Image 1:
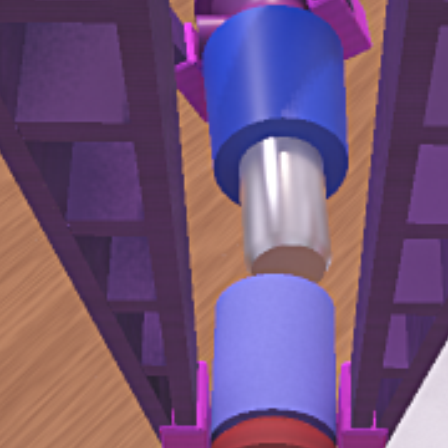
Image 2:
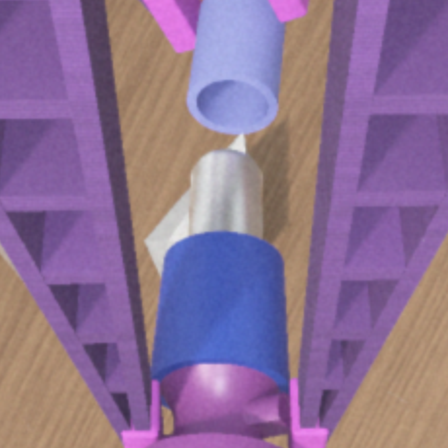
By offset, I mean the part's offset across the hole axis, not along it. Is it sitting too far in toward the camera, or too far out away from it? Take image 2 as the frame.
Too far out away from it
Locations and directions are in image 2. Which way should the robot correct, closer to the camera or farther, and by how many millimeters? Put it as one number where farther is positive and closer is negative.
-4.7 mm
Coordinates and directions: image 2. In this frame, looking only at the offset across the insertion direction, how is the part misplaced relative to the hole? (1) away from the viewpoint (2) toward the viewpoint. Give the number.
1
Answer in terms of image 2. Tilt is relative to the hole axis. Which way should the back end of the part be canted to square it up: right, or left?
It should be canted left.
